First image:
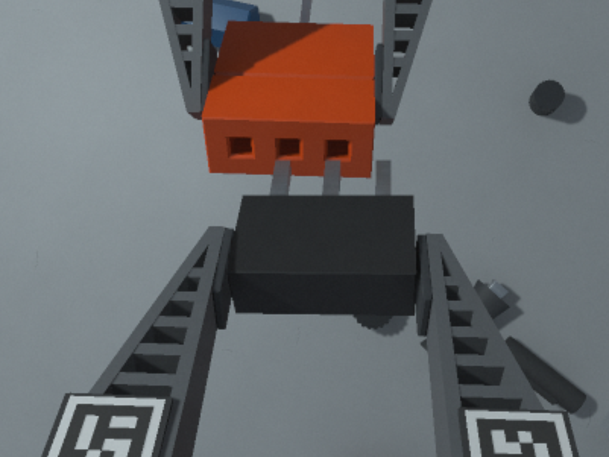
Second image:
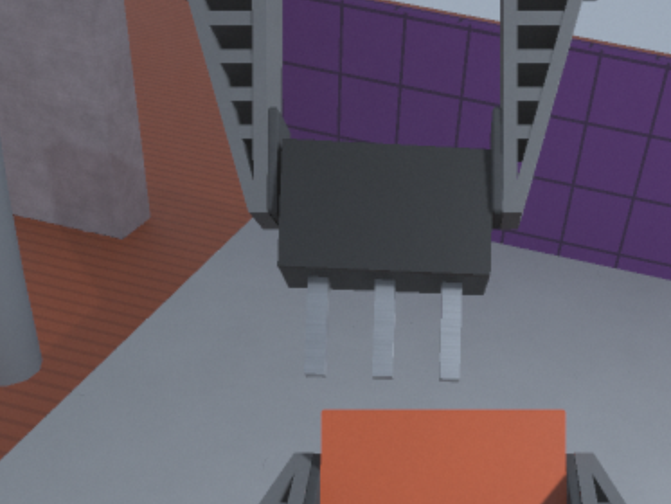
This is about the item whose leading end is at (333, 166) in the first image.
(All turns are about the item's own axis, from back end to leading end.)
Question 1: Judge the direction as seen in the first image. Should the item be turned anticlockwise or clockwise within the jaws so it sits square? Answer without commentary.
clockwise
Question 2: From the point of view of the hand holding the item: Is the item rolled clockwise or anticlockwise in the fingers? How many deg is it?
anticlockwise, 4°
